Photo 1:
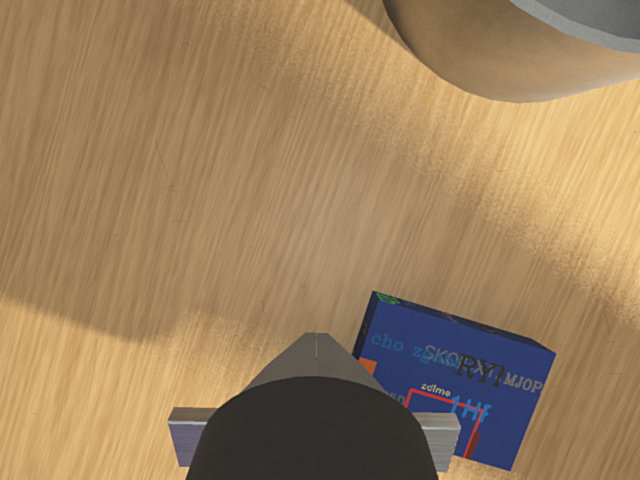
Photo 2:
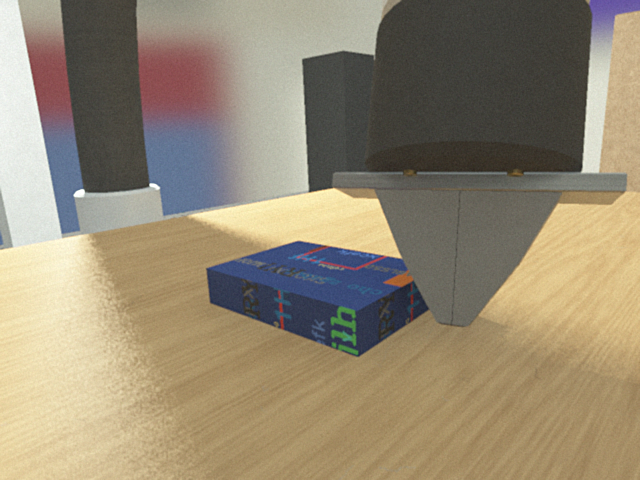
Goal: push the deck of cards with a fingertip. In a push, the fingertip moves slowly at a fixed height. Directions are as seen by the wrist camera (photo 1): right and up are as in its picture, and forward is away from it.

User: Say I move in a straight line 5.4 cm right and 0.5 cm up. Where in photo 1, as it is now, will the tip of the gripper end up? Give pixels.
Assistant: (427, 329)

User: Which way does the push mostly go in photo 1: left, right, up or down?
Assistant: right

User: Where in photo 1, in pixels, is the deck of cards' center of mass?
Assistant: (439, 378)

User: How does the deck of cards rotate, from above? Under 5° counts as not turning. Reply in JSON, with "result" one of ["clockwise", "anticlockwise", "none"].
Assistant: {"result": "clockwise"}
